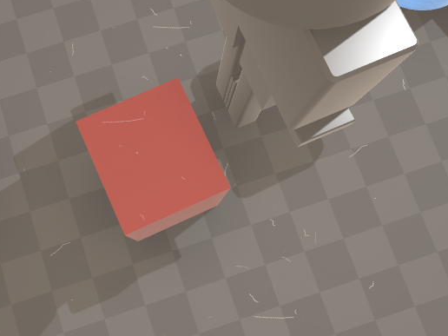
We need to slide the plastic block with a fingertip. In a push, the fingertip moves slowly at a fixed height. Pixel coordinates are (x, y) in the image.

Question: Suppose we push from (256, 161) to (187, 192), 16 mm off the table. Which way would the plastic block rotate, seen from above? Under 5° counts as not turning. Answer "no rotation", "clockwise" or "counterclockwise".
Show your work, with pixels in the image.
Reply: In the image, it goes mostly left.
The center of mass is at (155, 168). Projected to the push's height, it's at (156, 174).
The push's line passes below the center of mass.
Pushing left, below the center of mass, turns it clockwise.
Answer: clockwise
